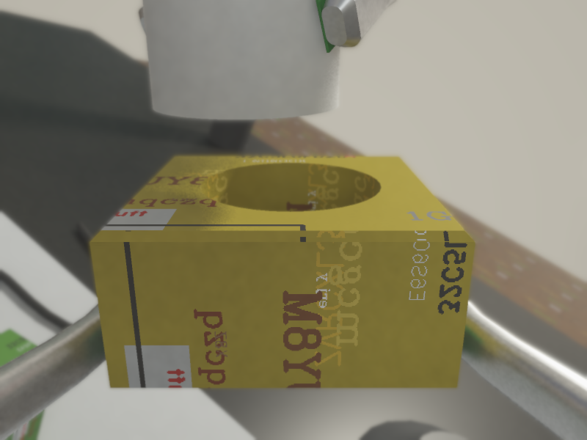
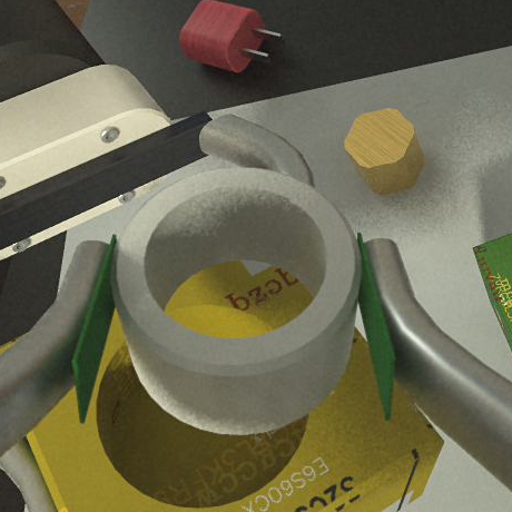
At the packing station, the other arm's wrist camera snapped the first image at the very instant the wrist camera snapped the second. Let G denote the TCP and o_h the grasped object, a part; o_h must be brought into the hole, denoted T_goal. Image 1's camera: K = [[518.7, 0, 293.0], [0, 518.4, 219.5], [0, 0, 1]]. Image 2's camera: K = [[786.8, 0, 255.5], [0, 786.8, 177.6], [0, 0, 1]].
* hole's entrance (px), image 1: (290, 183)
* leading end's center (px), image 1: (246, 104)
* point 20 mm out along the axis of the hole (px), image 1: (290, 93)
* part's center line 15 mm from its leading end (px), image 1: (244, 30)
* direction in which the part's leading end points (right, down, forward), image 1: [0.00, 0.94, 0.35]
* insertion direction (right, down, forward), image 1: [0.00, 0.94, 0.33]
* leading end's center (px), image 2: (240, 326)
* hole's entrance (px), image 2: (203, 397)
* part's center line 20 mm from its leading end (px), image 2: (235, 262)
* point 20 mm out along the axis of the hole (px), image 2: (194, 347)
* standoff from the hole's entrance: 17.6 mm
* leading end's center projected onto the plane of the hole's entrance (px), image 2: (244, 371)
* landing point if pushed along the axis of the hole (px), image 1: (249, 183)

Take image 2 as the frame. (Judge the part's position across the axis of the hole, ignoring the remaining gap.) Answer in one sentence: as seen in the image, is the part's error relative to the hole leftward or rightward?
Its error is rightward.

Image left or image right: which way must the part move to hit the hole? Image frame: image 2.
Image left

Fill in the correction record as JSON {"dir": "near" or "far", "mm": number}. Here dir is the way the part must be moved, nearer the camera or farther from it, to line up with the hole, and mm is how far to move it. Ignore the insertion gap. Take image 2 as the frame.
{"dir": "near", "mm": 4.2}

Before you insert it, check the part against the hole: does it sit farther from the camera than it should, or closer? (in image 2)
Farther

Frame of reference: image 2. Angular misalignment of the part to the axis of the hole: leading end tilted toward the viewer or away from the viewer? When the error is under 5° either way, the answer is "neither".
neither

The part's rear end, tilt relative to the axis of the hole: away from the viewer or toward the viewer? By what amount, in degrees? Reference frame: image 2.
away, 1°

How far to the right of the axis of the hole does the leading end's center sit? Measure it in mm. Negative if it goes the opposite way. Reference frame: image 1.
-9.4

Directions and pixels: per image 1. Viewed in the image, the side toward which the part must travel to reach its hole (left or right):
Right

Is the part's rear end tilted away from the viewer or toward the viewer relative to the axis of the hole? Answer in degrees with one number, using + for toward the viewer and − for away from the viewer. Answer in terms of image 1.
1

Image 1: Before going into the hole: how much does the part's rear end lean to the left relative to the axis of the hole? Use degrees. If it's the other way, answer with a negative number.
0
